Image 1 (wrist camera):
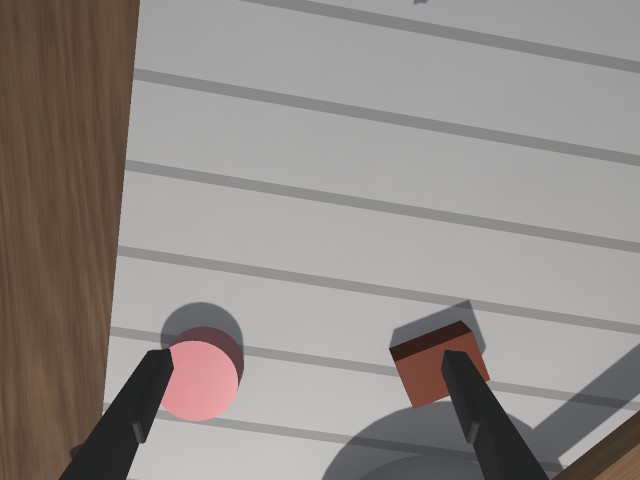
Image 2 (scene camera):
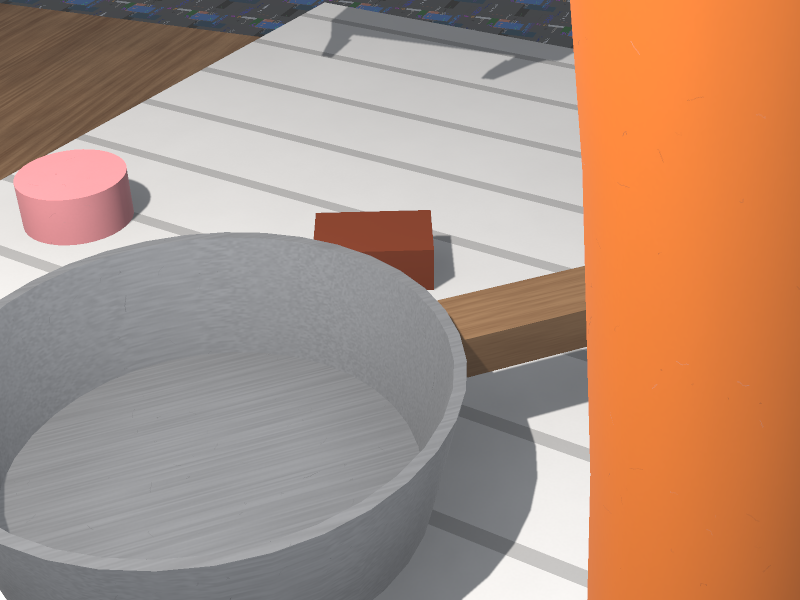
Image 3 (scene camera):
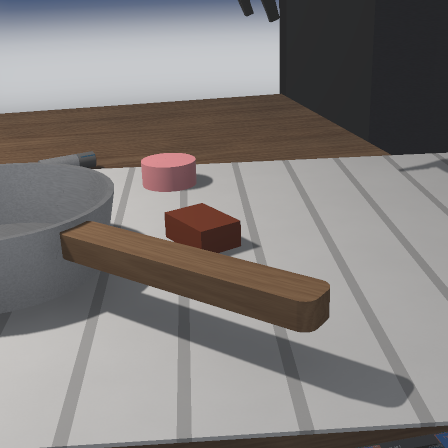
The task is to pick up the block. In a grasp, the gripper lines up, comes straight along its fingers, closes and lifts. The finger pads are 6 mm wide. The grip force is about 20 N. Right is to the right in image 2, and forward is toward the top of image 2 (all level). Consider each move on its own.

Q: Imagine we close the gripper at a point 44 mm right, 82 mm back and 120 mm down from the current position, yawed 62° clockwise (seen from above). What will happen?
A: It's held firmly, and lifts cleanly.

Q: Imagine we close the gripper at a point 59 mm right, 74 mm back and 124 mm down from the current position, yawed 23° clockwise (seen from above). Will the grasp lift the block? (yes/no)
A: no

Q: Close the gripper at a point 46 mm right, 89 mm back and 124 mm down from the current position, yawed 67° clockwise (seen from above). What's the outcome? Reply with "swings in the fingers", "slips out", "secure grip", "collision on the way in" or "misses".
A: secure grip
